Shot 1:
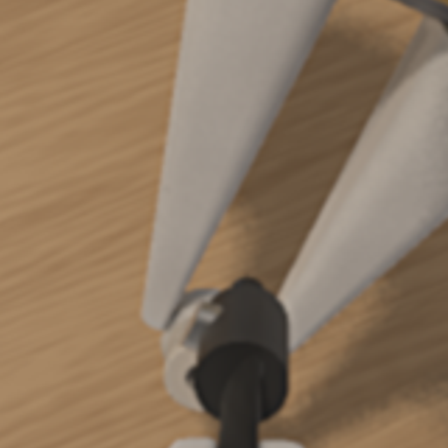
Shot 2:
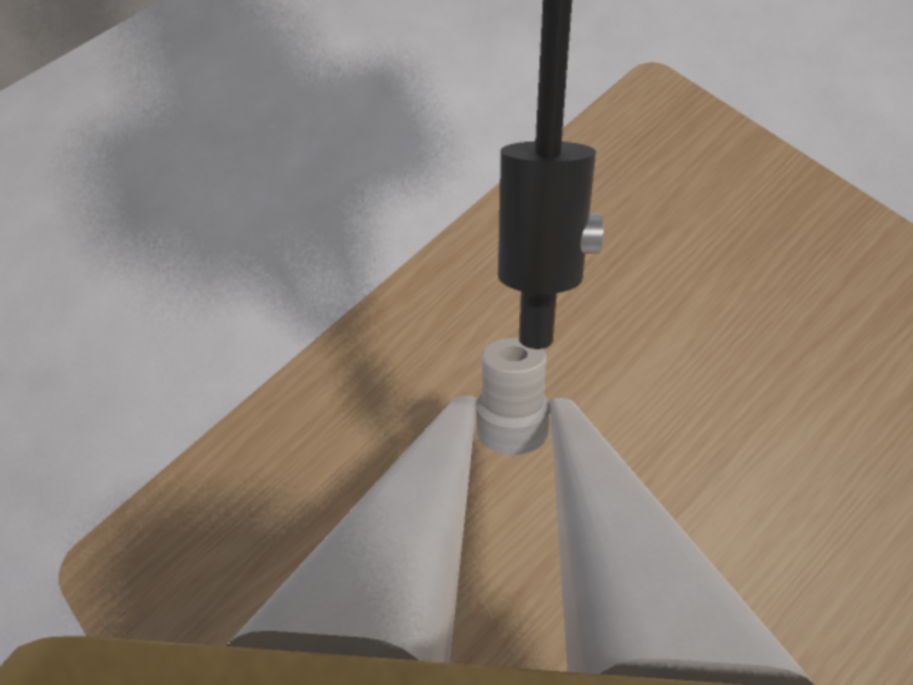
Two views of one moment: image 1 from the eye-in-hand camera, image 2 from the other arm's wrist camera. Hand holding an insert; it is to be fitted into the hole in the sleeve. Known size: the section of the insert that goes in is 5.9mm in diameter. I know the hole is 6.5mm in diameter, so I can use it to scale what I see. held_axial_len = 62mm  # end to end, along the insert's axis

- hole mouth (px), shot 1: (202, 378)
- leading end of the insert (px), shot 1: (247, 292)
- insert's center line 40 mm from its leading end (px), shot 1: (239, 416)
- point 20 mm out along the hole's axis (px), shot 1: (197, 433)
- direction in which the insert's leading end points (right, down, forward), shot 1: [0.11, -0.42, 0.90]
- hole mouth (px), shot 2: (513, 353)
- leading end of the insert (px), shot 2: (535, 340)
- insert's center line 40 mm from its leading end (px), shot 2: (552, 82)
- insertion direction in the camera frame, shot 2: [0.03, 0.86, 0.51]
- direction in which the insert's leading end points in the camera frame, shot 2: [0.01, 0.86, 0.50]
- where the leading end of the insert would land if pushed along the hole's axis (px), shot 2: (531, 433)
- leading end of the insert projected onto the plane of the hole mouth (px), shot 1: (247, 246)
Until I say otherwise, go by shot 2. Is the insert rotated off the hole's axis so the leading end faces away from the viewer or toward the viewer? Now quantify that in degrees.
toward, 1°
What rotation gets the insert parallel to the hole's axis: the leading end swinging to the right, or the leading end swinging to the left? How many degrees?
right, 1°
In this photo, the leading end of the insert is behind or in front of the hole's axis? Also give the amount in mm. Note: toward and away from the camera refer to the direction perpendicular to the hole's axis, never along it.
in front, 28.0 mm
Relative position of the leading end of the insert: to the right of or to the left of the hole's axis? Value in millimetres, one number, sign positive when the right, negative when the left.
4.2
